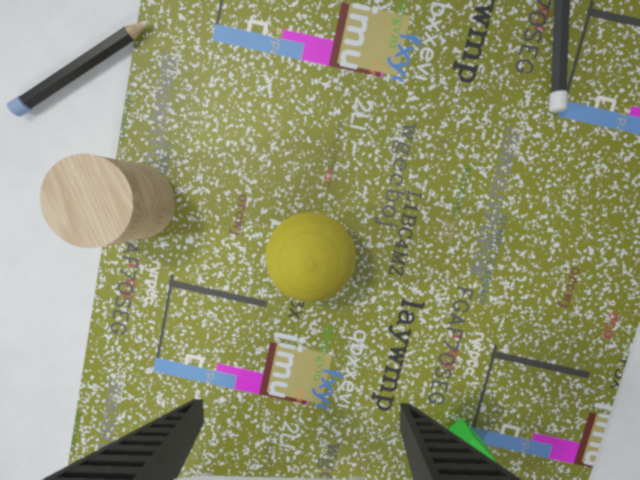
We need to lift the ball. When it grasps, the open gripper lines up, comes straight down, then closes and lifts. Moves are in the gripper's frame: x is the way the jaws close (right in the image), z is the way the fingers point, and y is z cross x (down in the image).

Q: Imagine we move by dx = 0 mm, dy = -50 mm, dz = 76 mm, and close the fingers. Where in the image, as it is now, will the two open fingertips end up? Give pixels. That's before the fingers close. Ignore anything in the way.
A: [244, 259] and [378, 261]

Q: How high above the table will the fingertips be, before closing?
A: 30 mm

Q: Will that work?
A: Yes.

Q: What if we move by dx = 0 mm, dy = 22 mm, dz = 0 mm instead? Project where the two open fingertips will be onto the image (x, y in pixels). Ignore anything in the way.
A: [205, 462] and [397, 467]

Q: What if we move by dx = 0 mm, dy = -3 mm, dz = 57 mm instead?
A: [238, 347] and [380, 350]
